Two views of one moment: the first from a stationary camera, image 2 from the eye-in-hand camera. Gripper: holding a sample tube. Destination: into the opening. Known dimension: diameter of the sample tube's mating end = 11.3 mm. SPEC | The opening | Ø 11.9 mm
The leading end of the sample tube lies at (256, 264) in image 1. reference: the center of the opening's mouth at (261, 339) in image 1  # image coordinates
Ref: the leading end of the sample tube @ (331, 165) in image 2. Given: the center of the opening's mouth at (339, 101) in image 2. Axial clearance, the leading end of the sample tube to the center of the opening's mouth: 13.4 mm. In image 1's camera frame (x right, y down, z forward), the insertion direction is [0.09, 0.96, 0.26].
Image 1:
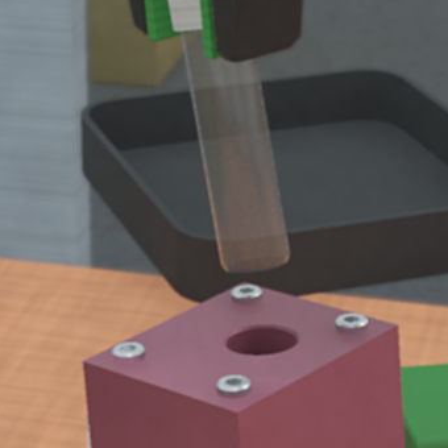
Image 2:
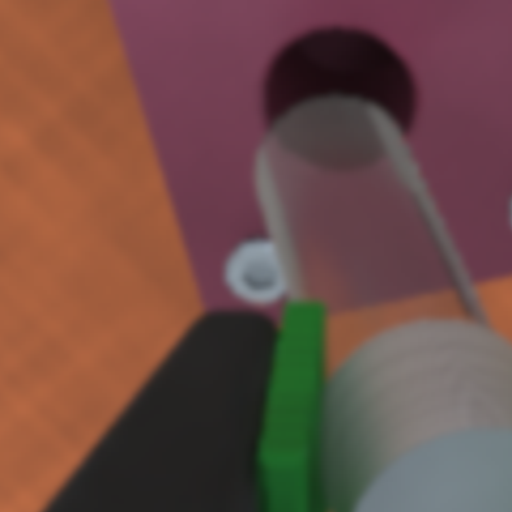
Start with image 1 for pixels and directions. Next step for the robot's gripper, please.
Swing the sample tube's tail end 6° right and 9° toward the camera, pivoting on its tip. Then guide it straight in.
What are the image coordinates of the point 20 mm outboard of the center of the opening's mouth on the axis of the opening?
(253, 227)
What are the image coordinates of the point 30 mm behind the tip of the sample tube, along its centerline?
(225, 87)
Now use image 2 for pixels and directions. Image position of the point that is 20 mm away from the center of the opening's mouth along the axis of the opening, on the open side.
(326, 198)
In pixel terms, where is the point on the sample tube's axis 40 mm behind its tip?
(427, 420)
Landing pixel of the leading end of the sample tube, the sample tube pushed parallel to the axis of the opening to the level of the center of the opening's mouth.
(339, 102)
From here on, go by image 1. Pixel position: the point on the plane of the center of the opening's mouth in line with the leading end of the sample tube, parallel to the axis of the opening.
(261, 339)
